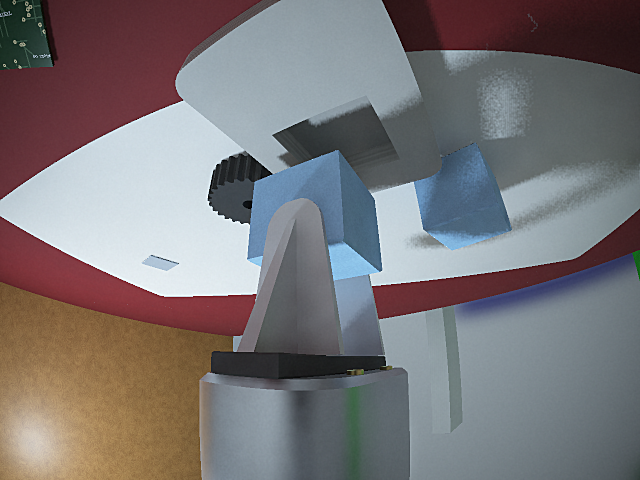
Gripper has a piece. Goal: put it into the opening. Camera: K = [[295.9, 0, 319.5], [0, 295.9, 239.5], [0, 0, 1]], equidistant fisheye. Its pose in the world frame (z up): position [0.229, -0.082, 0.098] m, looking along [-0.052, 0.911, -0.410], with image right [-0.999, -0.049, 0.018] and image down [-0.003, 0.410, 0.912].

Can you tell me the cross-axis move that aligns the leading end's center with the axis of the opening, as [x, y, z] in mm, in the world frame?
[-8.8, -17.7, 0.0]

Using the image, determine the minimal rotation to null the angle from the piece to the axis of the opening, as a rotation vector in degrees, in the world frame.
[0, 0, 0]

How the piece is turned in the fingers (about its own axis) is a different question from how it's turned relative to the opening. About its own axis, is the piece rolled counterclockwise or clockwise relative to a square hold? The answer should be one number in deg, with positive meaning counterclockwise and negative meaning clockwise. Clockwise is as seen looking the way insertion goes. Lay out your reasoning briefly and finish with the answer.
Across its leading end, its midline runs from (282, 199) to (356, 176)
Square in the fingers, that would run from (282, 199) to (357, 176)
So it's rolled about 2° counterclockwise
Answer: 2

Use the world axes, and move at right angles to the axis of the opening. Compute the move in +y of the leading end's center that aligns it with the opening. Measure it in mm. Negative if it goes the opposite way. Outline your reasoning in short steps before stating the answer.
Move right ≈ 10.5 mm, along [-1.00, -0.10, 0.00]
Move away from the camera ≈ -16.8 mm, along [-0.10, 1.00, 0.00]
y: 10.5 × -0.1 + -16.8 × 1.0 = -17.8 mm
Answer: -17.8

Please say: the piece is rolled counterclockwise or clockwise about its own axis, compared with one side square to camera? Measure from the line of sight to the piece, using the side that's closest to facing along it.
Counterclockwise

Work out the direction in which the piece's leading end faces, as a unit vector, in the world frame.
[0.00, 0.00, -1.00]

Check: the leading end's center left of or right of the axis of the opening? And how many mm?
Left, 10.5 mm

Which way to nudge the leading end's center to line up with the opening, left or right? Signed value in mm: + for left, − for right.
-10.5

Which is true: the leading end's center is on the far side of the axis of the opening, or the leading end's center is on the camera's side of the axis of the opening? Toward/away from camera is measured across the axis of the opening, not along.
Far side

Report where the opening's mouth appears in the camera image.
(340, 146)

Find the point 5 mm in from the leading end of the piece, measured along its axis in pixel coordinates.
(317, 197)

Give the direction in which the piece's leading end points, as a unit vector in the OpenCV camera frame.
[-0.02, -0.91, 0.41]

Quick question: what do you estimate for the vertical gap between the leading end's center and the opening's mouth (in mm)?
9.7 mm

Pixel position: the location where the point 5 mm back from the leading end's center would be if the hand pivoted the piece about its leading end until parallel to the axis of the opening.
(317, 197)

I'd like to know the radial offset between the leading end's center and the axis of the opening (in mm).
19.8 mm
